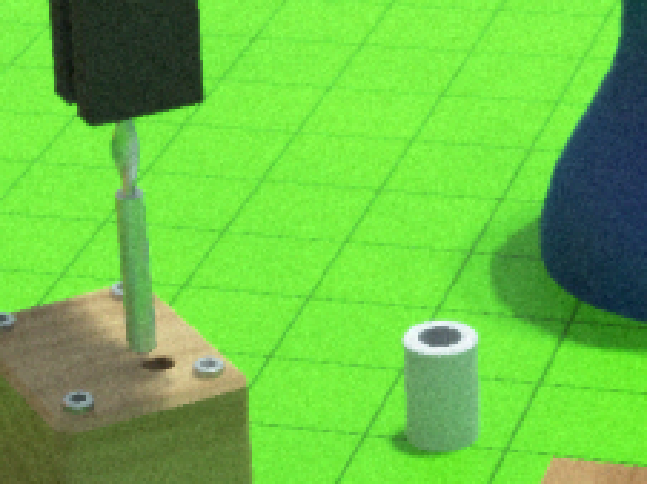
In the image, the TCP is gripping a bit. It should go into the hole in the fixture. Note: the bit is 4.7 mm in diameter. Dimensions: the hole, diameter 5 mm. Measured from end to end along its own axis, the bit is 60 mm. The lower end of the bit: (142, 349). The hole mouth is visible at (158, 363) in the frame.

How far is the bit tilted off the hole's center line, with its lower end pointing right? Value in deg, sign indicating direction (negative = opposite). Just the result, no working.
1
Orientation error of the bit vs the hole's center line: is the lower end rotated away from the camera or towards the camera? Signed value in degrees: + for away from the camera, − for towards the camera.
-2
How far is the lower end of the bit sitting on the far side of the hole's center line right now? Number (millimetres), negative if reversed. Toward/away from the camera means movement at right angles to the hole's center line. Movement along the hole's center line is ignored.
1
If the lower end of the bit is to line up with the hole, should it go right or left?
Right
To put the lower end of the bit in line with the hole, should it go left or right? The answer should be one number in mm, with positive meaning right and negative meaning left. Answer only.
2
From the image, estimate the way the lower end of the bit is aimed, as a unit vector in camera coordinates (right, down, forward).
[0.09, 0.90, 0.43]
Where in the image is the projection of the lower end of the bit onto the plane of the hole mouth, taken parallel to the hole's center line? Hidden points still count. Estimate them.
(143, 362)
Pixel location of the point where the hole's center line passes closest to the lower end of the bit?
(157, 349)
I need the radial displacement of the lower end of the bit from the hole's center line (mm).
2 mm
